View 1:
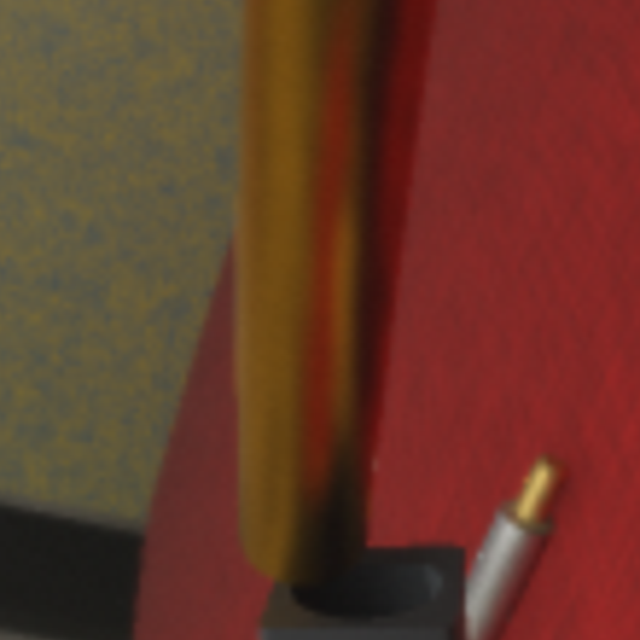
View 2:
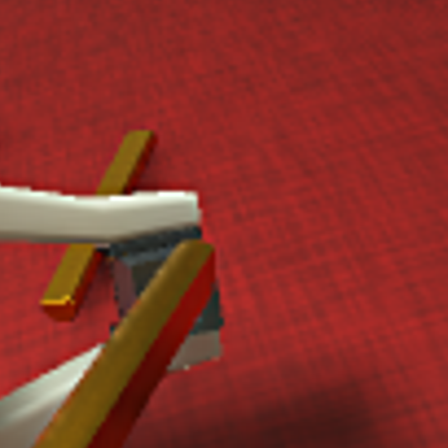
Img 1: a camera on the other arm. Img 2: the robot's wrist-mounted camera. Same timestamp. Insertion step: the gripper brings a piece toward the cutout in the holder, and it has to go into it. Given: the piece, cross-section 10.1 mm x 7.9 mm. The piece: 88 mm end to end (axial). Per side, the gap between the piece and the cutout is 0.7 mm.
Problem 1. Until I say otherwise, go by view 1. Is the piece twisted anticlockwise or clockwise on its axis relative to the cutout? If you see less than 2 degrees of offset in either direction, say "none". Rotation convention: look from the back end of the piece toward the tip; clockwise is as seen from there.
Clockwise

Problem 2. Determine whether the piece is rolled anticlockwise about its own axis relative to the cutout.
No

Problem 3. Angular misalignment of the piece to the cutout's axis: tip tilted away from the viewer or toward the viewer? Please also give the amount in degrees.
32 degrees away

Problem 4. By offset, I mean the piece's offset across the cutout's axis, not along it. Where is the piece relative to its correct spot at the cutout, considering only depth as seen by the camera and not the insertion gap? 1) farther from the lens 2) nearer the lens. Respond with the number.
1

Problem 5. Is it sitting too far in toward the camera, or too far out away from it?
Too far out away from it
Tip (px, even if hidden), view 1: (304, 534)
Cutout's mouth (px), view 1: (366, 584)
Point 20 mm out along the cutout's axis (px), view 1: (351, 329)
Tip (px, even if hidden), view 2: (198, 266)
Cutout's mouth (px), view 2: (178, 297)
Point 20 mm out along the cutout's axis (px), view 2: (209, 318)
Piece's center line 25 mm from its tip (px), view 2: (157, 328)
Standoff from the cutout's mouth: 2.6 mm
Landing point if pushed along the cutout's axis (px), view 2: (194, 264)
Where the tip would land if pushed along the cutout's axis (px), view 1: (306, 564)
